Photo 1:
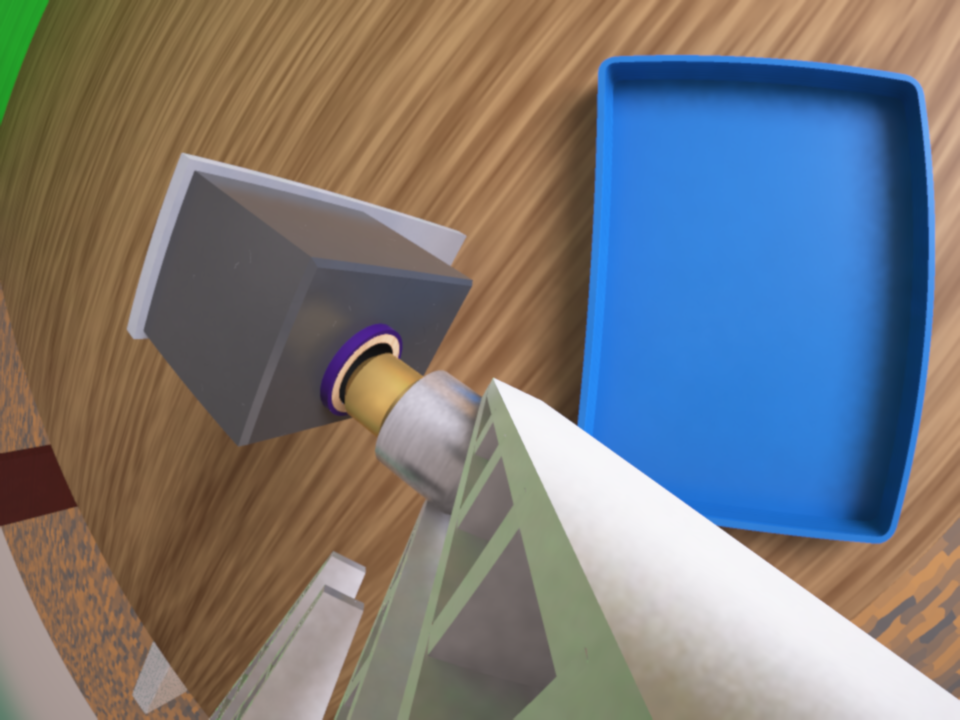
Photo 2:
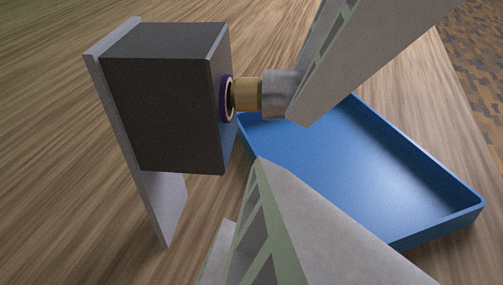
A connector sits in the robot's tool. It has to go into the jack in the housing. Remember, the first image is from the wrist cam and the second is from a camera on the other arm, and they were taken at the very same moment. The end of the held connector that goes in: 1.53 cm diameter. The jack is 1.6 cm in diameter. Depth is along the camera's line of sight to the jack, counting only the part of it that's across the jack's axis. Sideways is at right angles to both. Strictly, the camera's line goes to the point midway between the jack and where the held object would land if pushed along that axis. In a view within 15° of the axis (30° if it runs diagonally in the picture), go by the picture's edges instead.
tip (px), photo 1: [364, 379]
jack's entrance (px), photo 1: [366, 374]
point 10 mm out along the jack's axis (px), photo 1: [400, 401]
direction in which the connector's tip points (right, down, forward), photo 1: [-0.79, -0.53, 0.33]
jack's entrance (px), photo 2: [229, 99]
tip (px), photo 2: [232, 94]
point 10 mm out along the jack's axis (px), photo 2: [251, 99]
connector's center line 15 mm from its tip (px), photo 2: [266, 95]
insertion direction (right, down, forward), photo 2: [-0.99, -0.05, 0.13]
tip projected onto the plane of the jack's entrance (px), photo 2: [229, 94]
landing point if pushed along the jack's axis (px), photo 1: [359, 375]
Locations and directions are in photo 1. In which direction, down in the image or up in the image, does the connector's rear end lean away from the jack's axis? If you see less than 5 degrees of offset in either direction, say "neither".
neither
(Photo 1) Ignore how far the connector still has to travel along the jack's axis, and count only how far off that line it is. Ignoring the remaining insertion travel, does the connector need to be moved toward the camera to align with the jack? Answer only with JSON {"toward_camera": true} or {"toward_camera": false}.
{"toward_camera": false}
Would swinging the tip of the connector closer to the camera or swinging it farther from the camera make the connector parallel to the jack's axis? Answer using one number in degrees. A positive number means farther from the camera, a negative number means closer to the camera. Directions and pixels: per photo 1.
-1
